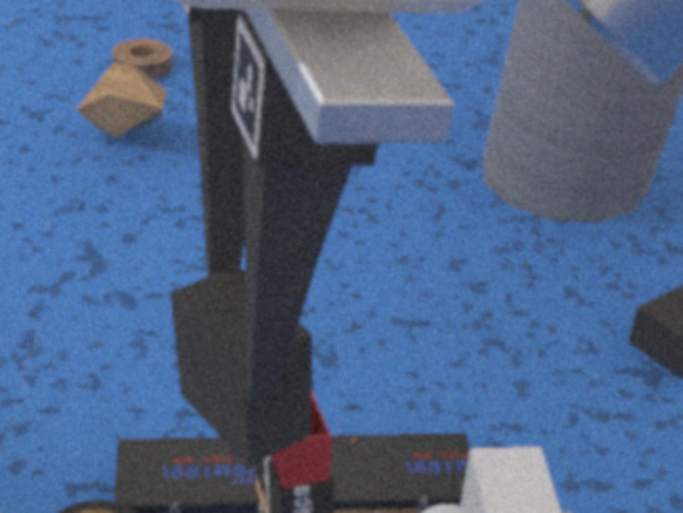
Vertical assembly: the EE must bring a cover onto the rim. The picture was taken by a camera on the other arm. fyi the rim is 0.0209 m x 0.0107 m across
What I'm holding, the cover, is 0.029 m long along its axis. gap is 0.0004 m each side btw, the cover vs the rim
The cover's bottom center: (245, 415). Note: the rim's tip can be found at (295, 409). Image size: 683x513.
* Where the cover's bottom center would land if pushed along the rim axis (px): (245, 420)
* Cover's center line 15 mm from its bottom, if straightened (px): (243, 361)
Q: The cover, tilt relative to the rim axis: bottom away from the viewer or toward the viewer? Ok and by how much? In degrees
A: 5° away
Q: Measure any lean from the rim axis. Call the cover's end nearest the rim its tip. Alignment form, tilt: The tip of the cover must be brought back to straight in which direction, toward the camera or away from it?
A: The tip must be brought back 5° toward the camera.
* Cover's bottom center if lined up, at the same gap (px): (295, 405)
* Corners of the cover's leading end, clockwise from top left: (180, 395), (241, 367), (310, 436), (248, 468)
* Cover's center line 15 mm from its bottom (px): (242, 364)
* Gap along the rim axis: 1 mm
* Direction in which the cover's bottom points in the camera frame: [-0.07, 0.62, 0.78]
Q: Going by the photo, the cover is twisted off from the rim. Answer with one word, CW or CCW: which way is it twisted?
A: CCW
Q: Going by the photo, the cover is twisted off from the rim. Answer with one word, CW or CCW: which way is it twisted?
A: CCW
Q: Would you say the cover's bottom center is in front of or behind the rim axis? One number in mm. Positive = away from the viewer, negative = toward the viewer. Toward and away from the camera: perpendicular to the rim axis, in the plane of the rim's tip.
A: -4
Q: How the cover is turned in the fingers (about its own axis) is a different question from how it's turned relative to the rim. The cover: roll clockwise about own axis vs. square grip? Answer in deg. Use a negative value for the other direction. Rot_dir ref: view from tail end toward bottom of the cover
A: -20
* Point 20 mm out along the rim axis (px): (296, 336)
